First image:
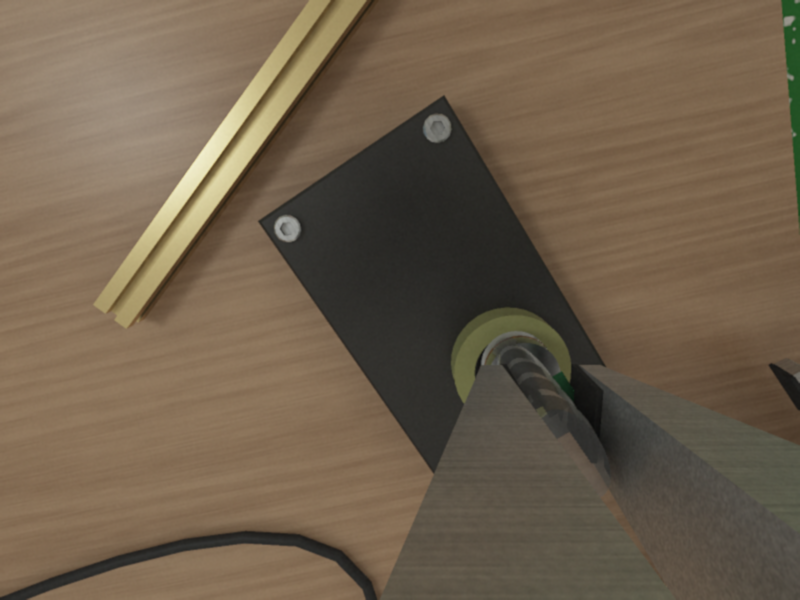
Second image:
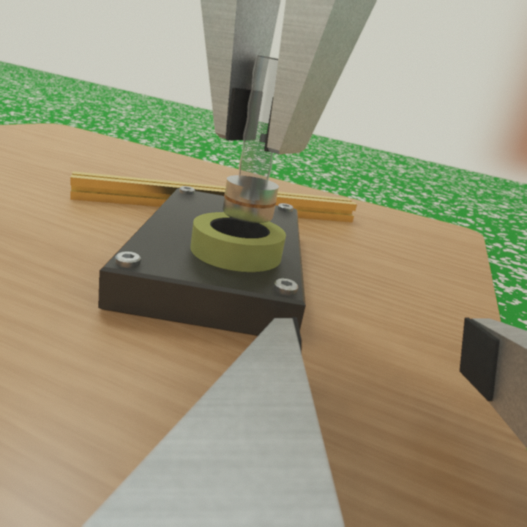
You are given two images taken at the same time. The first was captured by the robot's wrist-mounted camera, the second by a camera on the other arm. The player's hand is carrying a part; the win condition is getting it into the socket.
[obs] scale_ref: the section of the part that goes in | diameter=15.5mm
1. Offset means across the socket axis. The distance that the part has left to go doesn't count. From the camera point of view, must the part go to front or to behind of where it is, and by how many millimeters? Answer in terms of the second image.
To front, 3 mm

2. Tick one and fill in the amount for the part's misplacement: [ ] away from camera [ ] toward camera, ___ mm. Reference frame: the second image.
Away from camera, 3 mm

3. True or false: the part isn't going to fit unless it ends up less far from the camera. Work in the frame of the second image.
True

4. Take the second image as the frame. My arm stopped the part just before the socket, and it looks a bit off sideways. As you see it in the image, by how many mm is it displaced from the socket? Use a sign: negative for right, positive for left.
-2 mm
